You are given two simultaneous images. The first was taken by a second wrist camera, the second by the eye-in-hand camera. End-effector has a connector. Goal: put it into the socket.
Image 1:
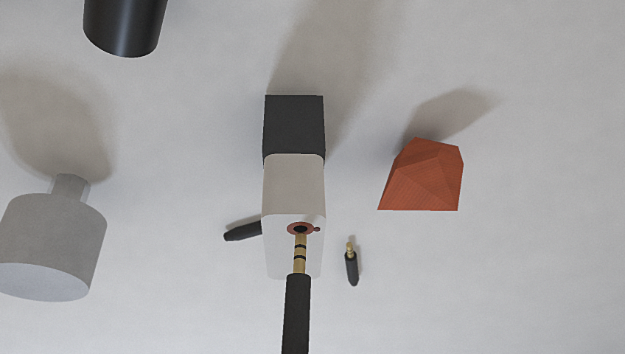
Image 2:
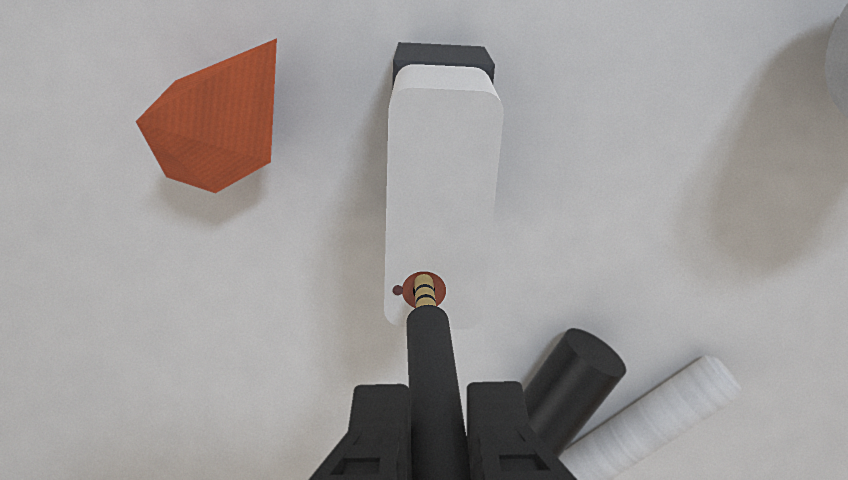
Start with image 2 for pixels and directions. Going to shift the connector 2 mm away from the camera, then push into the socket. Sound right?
Not yet. Swing the connector's back end 3° left, pivoting on its tip. Then make that move, and push it straight in.
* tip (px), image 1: [301, 234]
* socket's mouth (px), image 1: [300, 228]
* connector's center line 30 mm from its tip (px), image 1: [295, 334]
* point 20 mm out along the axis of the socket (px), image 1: [300, 292]
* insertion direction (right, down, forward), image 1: [-0.02, -0.81, 0.59]
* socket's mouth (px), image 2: [423, 290]
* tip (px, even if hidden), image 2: [423, 281]
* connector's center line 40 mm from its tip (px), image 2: [438, 436]
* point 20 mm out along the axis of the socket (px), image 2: [423, 354]
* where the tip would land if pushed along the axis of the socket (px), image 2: [423, 279]
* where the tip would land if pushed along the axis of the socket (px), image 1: [301, 232]
